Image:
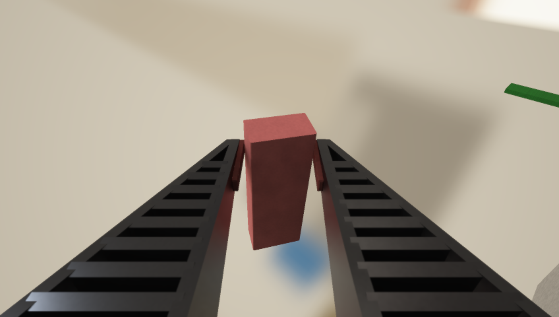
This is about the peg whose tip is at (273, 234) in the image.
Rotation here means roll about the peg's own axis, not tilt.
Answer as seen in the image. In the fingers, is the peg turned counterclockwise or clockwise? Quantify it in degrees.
counterclockwise, 15.6 degrees
